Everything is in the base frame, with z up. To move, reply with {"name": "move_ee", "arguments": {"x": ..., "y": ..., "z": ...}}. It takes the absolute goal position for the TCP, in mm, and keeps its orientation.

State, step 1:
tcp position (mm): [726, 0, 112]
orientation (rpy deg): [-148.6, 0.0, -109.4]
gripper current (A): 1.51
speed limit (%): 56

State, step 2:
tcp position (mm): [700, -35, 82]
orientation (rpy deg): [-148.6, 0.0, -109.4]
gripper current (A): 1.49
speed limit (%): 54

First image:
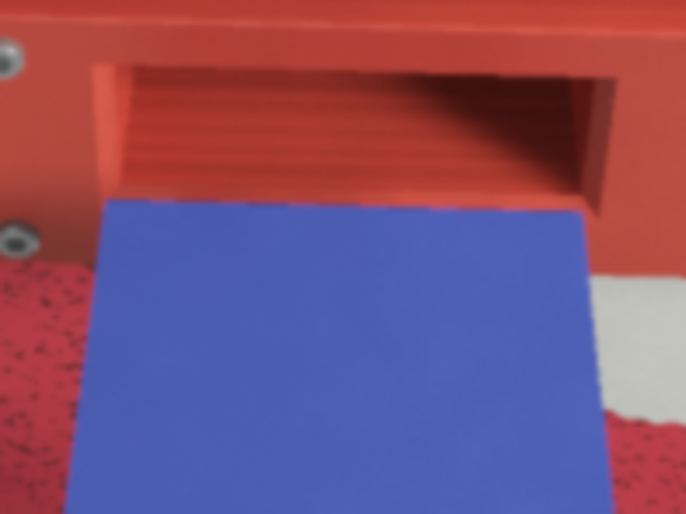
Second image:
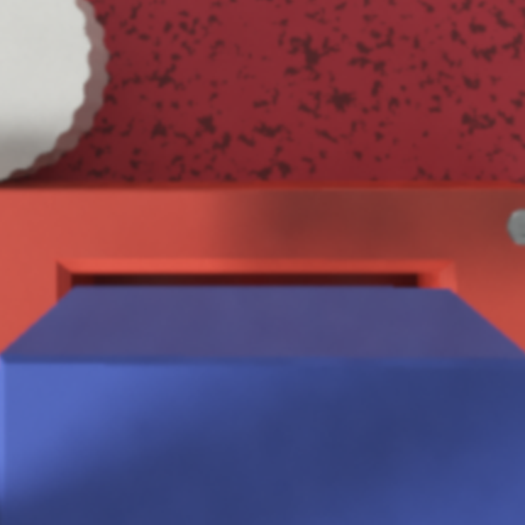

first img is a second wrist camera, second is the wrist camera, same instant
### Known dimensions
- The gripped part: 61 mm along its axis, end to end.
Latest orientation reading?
[-148.6, 0.0, -109.4]
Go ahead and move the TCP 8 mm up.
{"name": "move_ee", "arguments": {"x": 700, "y": -35, "z": 90}}
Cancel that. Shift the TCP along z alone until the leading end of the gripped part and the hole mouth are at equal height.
{"name": "move_ee", "arguments": {"x": 700, "y": -35, "z": 69}}
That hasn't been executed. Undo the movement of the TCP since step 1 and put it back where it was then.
{"name": "move_ee", "arguments": {"x": 726, "y": 0, "z": 112}}
